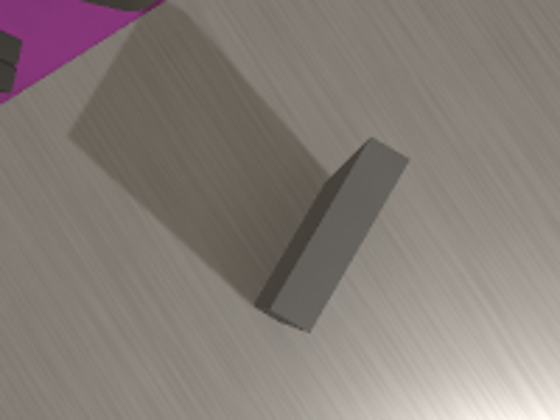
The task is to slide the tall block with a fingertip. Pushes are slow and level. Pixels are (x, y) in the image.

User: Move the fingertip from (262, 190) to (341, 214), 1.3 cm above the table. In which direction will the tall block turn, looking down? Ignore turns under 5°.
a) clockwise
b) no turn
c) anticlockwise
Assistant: a
